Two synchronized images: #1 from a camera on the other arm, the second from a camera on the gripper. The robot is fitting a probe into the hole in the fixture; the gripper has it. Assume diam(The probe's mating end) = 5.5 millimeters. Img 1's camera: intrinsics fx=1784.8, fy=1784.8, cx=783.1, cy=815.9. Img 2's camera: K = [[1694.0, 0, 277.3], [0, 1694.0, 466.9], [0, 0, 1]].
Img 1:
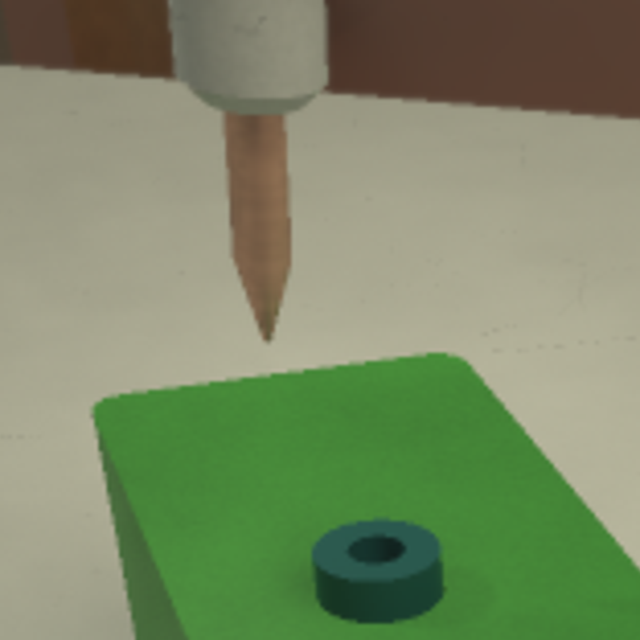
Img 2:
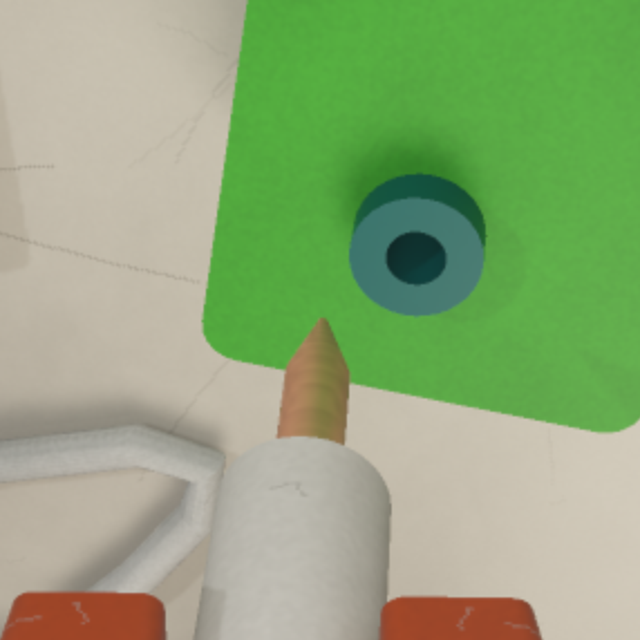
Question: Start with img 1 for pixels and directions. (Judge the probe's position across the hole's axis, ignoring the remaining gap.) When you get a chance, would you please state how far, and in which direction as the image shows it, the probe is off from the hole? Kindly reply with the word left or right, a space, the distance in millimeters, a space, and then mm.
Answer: left 8.5 mm

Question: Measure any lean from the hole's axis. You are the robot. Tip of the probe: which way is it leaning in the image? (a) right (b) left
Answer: b

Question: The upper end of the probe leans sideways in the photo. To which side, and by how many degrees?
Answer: Right, 4°

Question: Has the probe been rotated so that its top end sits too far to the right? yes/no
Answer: yes

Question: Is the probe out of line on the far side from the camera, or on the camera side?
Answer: On the far side from the camera, 3.1 mm.

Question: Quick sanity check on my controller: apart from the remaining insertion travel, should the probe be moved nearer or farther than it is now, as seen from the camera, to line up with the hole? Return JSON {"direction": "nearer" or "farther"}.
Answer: {"direction": "nearer"}

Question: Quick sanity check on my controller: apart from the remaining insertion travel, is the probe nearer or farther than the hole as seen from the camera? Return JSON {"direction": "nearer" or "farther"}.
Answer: {"direction": "farther"}
